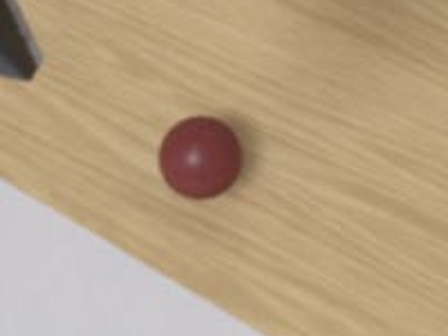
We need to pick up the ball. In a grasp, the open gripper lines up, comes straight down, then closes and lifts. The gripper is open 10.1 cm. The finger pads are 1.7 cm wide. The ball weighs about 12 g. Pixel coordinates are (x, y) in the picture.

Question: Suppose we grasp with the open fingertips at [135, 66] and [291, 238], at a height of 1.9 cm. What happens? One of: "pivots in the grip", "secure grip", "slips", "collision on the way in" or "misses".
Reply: secure grip
